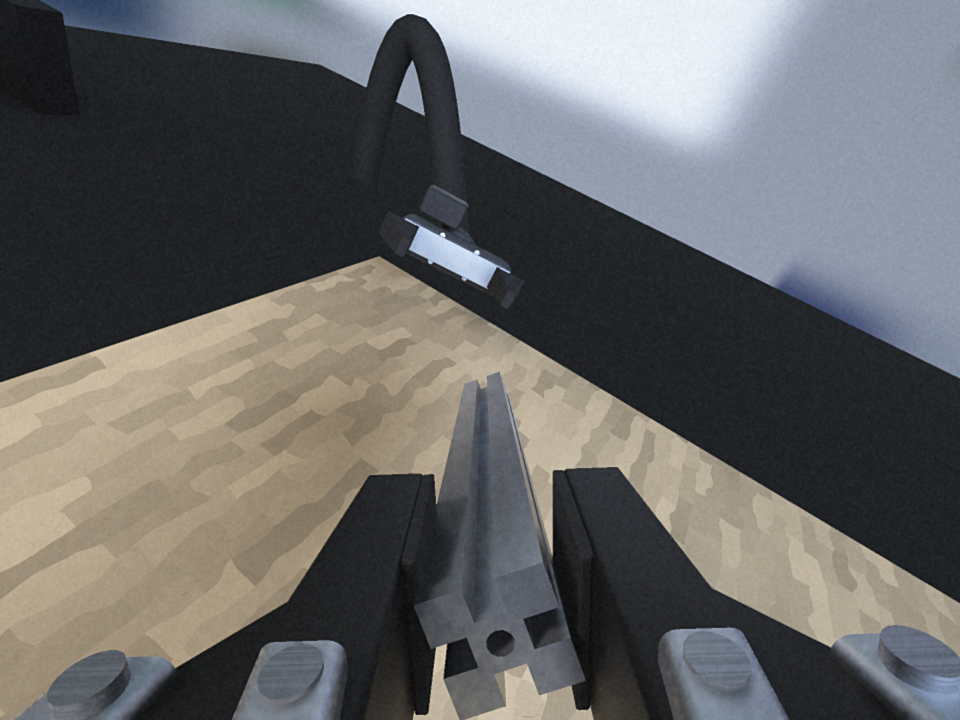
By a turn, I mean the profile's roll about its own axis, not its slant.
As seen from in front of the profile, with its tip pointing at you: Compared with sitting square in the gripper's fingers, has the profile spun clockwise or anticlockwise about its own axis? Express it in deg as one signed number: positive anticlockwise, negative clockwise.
-18
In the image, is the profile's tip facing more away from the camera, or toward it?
Away
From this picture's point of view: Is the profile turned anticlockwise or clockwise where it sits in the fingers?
Anticlockwise
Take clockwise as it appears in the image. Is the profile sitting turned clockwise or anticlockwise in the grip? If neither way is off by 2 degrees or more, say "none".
Anticlockwise
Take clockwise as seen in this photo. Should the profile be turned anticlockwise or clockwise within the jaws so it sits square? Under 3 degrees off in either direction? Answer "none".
Clockwise
